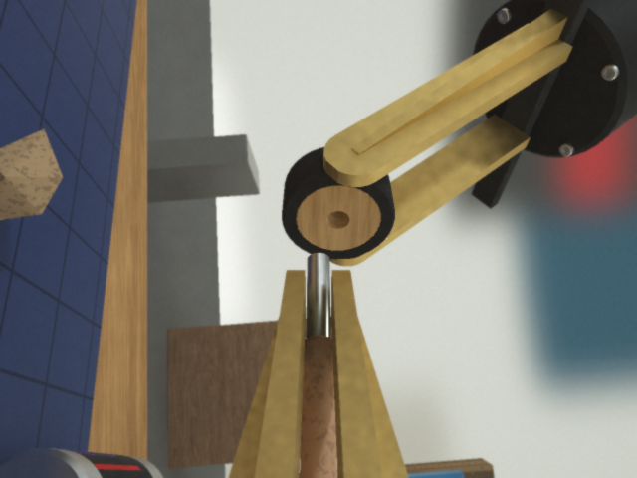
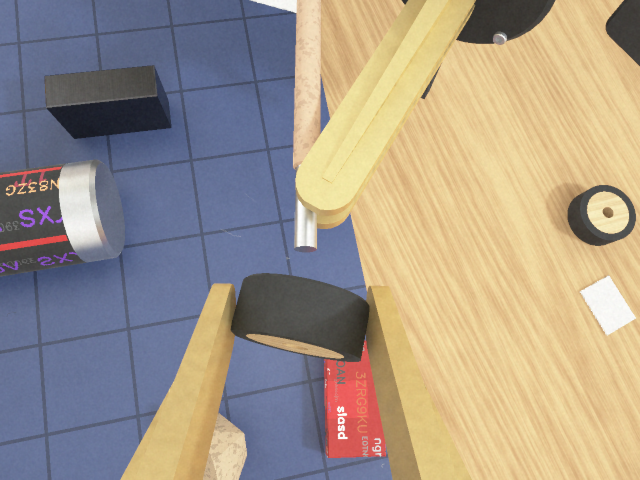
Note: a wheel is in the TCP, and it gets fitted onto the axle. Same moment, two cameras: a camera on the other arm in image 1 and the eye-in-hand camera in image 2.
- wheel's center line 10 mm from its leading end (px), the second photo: [298, 332]
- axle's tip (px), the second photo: [305, 249]
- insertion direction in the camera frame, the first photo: [0.00, 0.80, -0.59]
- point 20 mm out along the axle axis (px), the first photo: [318, 203]
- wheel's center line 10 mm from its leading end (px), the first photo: [337, 198]
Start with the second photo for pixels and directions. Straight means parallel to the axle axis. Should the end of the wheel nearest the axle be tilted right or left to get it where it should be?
left
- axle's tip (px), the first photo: [318, 259]
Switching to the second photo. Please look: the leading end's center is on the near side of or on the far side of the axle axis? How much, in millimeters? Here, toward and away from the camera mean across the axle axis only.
5.7 mm to the near side
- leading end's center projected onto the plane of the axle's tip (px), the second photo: [307, 243]
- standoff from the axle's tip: 13.2 mm
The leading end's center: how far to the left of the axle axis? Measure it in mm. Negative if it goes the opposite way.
-0.6
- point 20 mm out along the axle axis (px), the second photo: [304, 323]
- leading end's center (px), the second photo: [307, 293]
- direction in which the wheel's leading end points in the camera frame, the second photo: [0.21, -0.93, 0.31]
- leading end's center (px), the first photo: [338, 220]
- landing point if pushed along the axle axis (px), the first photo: [339, 258]
